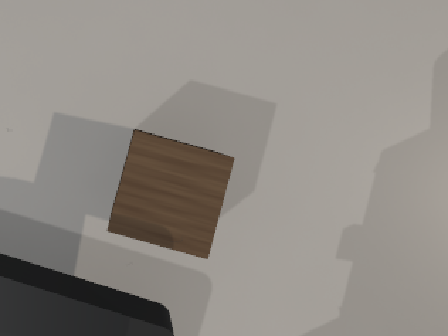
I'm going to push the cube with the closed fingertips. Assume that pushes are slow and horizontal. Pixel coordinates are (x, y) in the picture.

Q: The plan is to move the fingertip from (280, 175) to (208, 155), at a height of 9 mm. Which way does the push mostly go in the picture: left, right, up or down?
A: left

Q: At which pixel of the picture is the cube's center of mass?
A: (167, 187)

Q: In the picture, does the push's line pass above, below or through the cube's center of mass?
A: Above it

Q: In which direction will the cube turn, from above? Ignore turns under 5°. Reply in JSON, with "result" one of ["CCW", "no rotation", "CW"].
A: {"result": "CCW"}
